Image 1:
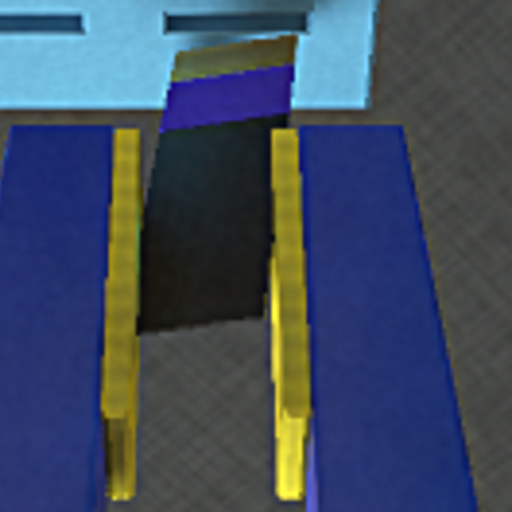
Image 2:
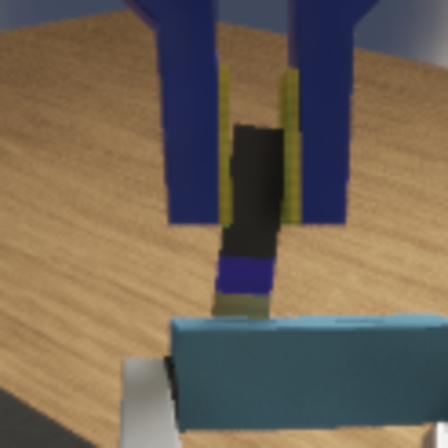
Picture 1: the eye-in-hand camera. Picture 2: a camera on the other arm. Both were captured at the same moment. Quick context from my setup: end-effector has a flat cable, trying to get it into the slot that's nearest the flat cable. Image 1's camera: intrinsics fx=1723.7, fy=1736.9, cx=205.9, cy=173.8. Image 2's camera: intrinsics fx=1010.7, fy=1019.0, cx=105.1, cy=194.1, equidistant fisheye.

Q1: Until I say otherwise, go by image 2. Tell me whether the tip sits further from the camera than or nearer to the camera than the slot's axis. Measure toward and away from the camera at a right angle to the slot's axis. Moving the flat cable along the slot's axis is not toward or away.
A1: further
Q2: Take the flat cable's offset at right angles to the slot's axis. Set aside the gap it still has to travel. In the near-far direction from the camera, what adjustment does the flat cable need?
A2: Move it nearer the camera.
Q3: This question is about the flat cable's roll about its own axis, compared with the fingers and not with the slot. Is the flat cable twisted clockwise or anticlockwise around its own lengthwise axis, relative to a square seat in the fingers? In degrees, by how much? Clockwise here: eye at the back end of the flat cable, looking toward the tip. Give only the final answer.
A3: anticlockwise, 15.5°
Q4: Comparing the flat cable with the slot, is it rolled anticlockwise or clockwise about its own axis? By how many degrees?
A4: anticlockwise, 15.7°
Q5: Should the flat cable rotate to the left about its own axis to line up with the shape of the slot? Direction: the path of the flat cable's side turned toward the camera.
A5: yes
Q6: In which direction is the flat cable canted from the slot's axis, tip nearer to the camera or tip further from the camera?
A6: further
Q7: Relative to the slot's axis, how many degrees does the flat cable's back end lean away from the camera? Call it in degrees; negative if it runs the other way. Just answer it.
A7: -4.2
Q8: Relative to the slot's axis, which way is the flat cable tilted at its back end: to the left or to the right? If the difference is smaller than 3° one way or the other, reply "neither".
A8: right
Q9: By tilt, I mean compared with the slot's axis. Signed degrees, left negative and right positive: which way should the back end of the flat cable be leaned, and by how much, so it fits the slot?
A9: -7.0°
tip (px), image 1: x=236, y=45
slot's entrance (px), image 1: x=238, y=24
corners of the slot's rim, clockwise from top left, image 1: x=166, y=15, x=310, y=15, x=309, y=32, x=167, y=32
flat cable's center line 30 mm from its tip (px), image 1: x=193, y=313
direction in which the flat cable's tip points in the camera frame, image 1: [0.11, -0.65, 0.75]
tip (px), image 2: x=240, y=317
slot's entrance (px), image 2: x=240, y=322
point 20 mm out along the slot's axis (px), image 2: x=240, y=198
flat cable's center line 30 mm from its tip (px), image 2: x=262, y=134
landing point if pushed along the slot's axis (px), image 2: x=239, y=321
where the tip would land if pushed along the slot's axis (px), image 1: x=236, y=40
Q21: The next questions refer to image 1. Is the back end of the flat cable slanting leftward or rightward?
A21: It slants leftward.
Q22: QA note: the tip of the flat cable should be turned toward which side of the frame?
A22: Left
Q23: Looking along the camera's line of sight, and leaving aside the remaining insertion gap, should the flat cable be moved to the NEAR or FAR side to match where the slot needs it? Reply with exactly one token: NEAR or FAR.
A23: NEAR
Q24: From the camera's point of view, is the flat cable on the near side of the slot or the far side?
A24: The far side.
